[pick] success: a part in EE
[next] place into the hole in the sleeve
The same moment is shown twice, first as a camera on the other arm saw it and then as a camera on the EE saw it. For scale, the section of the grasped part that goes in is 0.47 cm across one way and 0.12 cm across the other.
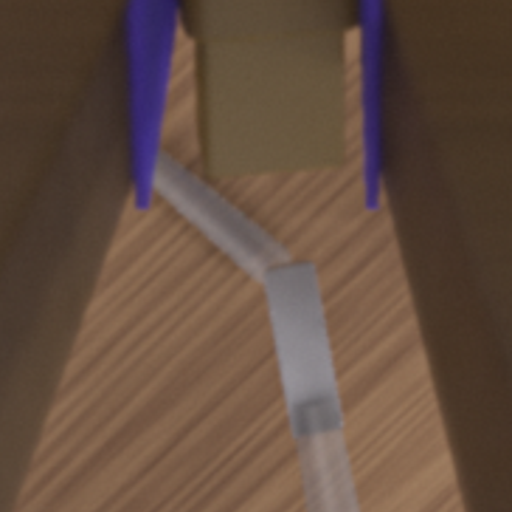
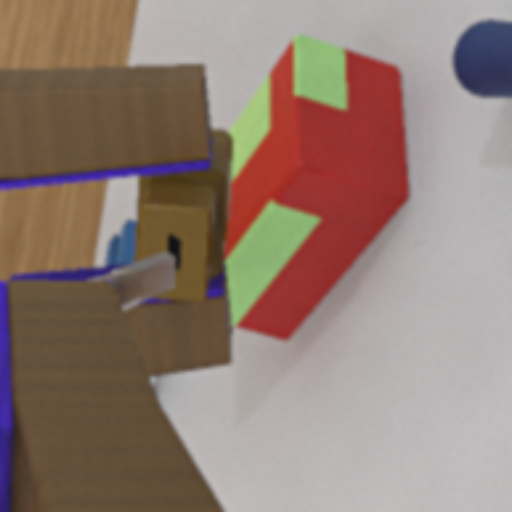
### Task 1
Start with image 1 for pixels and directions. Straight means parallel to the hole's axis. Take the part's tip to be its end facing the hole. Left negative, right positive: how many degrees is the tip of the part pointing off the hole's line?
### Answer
-9°

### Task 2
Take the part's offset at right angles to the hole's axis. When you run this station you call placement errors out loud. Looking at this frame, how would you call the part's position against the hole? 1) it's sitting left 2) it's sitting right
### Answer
2

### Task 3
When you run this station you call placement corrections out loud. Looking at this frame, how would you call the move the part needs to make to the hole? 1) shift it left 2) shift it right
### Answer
1

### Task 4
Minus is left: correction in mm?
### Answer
-1 mm

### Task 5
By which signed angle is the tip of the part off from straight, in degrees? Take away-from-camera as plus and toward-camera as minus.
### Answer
+17°
